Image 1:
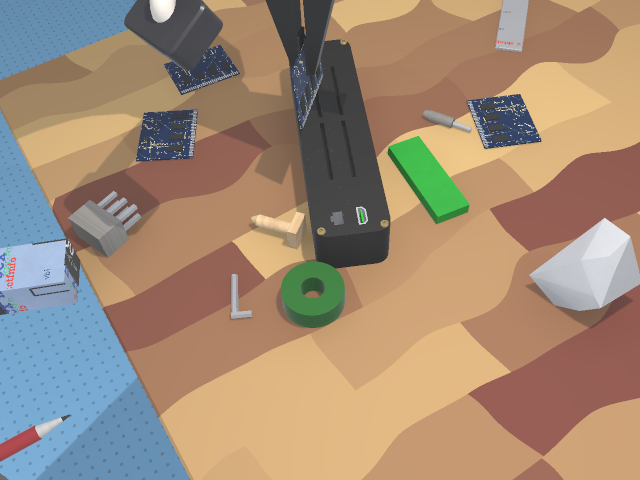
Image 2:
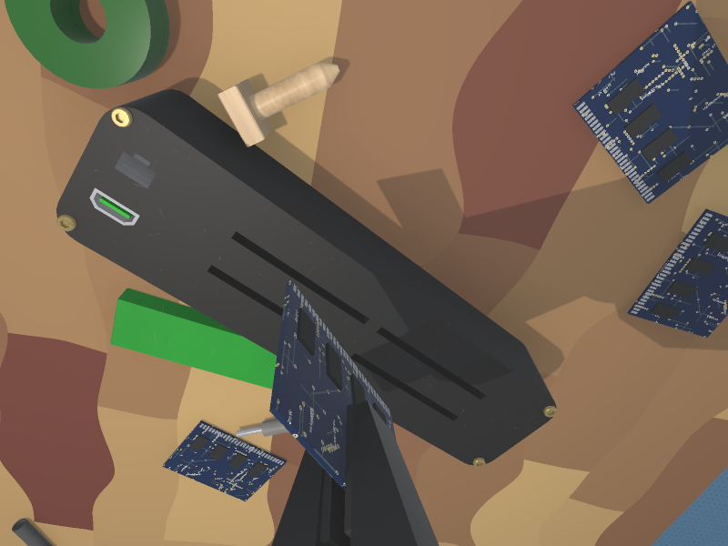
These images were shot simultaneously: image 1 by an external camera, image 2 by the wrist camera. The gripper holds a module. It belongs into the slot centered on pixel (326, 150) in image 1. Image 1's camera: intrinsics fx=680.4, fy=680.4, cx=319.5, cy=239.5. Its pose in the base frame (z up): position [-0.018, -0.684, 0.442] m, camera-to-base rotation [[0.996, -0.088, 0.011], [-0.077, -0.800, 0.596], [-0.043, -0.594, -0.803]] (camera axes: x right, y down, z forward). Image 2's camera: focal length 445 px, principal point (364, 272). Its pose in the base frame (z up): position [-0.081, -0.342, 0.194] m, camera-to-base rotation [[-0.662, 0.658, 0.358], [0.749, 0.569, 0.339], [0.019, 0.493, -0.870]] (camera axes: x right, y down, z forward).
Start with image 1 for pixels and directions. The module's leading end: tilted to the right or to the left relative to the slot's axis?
right

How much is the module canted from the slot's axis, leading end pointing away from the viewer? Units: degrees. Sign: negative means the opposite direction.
-1.5

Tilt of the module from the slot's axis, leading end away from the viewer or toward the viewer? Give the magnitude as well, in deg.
toward, 1.5°

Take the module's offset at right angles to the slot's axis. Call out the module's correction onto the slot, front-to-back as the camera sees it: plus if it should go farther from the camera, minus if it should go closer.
-14.2 mm

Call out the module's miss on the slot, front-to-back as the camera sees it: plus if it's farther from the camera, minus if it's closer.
+14.2 mm

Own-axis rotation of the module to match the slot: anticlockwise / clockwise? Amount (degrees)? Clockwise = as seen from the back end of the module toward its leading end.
anticlockwise, 21.5°

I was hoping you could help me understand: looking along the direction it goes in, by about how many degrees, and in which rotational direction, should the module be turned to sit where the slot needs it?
21.5° counterclockwise

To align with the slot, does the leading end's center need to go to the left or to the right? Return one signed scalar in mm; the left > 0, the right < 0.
-8.7

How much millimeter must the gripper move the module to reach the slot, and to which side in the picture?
8.7 mm to the right
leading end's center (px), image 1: (312, 101)
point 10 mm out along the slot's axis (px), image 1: (325, 141)
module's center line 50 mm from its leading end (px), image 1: (303, 48)
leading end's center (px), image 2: (343, 352)
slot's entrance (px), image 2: (304, 280)
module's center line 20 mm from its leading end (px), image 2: (347, 396)
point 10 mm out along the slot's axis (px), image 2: (301, 294)
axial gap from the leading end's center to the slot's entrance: 40.1 mm
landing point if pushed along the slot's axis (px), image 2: (345, 287)
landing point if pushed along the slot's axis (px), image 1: (314, 138)
